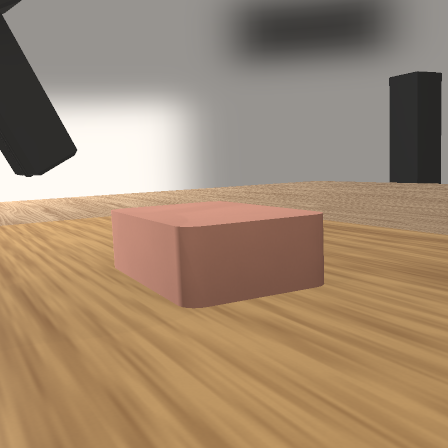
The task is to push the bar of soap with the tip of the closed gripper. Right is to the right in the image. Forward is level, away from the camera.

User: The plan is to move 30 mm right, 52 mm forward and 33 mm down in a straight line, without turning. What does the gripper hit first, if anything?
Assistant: The bar of soap
